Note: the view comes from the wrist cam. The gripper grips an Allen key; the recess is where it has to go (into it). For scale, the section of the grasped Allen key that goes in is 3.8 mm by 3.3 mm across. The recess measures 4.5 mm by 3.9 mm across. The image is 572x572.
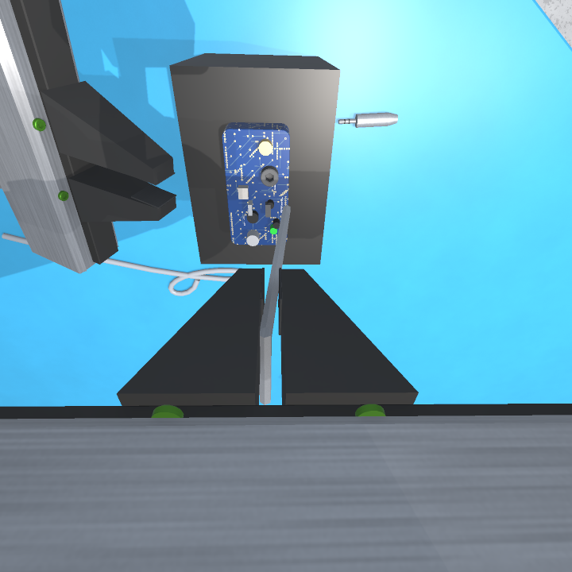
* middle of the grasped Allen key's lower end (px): (286, 208)
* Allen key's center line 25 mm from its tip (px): (282, 235)
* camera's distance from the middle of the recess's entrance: 17.9 cm
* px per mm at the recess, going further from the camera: 1.9
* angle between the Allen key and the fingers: 6°
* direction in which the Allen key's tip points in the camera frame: [0.07, -0.61, 0.79]
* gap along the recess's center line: 29 mm
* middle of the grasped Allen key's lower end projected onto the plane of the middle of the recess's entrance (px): (285, 184)

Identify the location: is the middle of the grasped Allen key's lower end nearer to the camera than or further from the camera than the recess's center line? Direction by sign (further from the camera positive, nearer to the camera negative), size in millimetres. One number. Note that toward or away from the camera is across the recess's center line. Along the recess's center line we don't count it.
3

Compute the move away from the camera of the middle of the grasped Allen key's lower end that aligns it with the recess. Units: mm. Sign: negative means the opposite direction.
-3

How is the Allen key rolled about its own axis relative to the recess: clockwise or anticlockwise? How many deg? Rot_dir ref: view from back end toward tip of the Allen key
Unclear from this view: somewhere between 18° clockwise and 14° anticlockwise. A closer look or another angle would help.

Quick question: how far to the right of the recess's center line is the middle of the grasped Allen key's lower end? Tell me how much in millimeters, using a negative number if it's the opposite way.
8

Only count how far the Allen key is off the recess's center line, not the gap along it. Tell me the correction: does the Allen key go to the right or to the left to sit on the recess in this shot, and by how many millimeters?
To the left, 8 millimeters
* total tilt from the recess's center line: 6°
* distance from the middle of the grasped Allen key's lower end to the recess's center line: 9 mm
